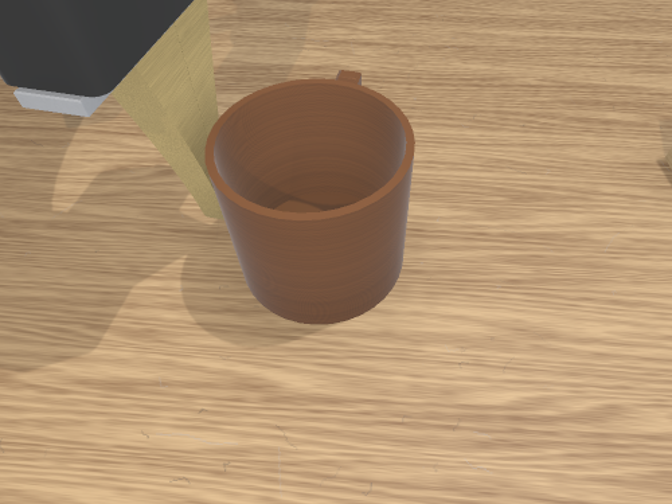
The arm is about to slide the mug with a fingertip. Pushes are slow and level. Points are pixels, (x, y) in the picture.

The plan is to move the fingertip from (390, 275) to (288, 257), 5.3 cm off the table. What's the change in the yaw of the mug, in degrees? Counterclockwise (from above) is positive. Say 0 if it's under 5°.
-19
